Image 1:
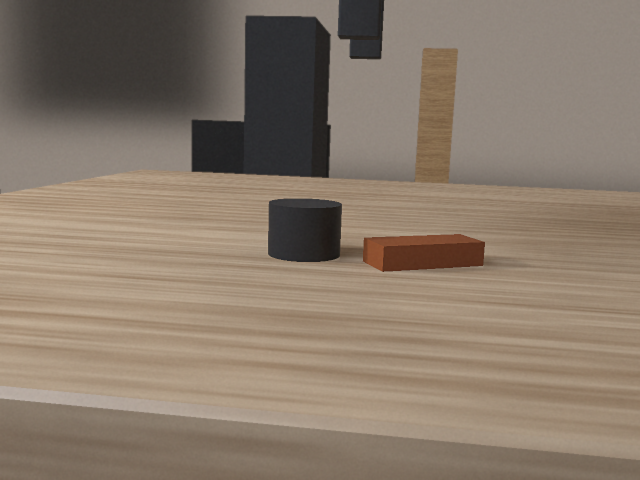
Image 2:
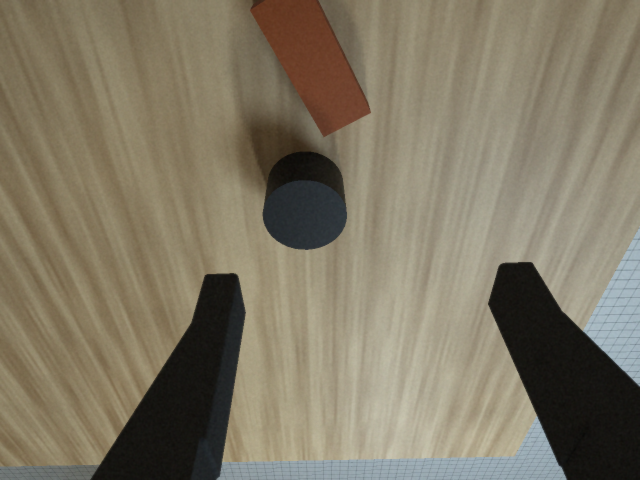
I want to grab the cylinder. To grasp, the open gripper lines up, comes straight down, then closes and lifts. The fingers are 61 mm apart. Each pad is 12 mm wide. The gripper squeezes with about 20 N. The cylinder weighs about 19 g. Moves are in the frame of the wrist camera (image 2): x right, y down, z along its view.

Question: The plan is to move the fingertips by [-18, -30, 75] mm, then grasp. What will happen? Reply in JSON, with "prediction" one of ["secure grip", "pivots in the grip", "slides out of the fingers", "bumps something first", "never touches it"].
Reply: {"prediction": "secure grip"}

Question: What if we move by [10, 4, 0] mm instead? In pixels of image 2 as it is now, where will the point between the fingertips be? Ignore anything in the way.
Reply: [409, 307]

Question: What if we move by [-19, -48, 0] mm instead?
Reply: [288, 90]

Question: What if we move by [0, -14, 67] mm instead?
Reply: [348, 235]

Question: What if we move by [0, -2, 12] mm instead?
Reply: [362, 275]

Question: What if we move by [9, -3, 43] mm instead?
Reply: [379, 265]

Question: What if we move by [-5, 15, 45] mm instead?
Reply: [338, 317]
